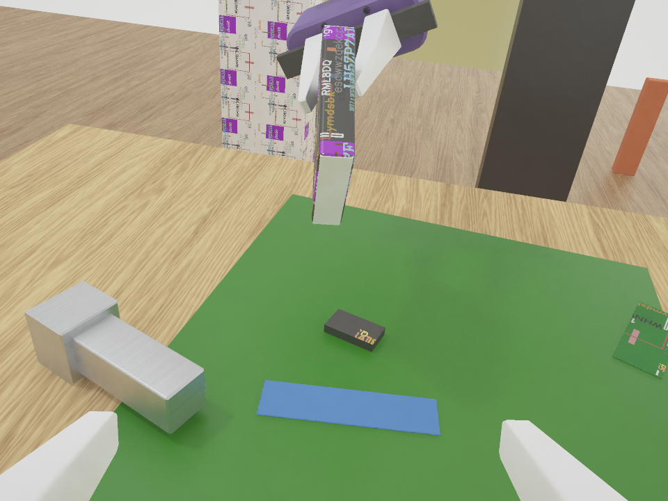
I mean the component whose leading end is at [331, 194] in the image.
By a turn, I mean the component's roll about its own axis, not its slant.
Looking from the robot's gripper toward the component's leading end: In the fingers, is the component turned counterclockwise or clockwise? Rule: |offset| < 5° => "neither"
Counterclockwise
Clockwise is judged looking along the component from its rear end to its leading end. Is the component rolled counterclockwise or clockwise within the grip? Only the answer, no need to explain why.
Counterclockwise
